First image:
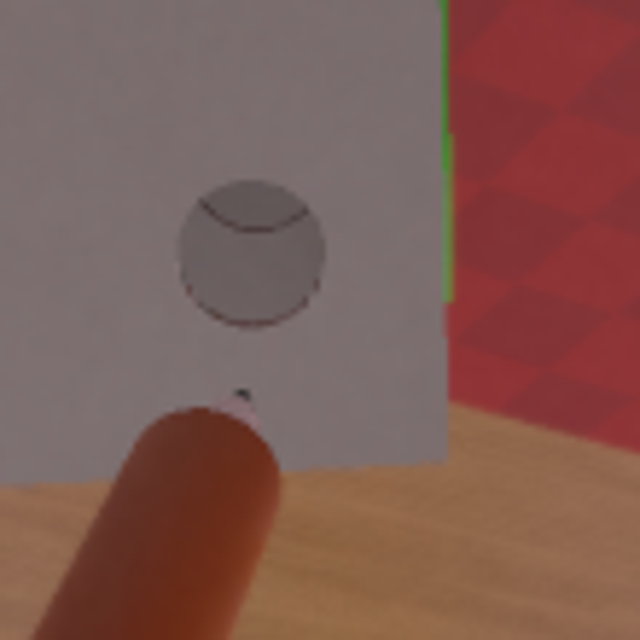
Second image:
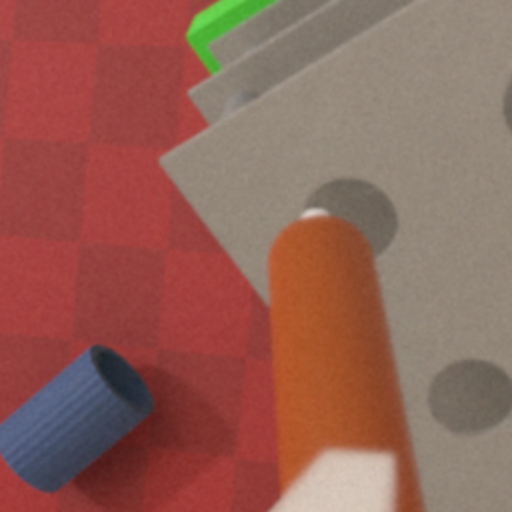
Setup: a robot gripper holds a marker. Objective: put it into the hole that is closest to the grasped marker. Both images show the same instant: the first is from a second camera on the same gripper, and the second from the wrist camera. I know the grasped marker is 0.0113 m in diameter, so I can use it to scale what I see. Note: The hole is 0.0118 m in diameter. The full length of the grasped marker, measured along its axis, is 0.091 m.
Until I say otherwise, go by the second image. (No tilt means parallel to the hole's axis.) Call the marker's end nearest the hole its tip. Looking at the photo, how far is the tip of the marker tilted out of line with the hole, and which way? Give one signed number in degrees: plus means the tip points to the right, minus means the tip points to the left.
-6.8°

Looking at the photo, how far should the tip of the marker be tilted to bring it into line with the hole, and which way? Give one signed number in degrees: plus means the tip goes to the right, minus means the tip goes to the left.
6.8°

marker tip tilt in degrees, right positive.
-6.8

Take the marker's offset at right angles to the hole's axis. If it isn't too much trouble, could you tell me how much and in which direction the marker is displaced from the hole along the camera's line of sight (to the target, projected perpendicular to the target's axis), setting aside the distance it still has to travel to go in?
5.7 mm toward the camera

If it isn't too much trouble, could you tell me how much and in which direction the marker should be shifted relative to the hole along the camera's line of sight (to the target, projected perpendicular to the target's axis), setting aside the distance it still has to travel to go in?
5.7 mm away from the camera

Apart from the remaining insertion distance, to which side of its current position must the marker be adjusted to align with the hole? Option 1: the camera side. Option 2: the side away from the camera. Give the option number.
2

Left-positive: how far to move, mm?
-4.4 mm

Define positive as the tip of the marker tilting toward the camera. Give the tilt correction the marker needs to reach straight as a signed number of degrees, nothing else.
4.8

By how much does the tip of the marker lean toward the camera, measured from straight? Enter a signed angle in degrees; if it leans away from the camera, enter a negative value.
-4.8°

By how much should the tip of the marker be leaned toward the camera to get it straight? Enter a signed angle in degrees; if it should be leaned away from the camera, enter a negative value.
4.8°
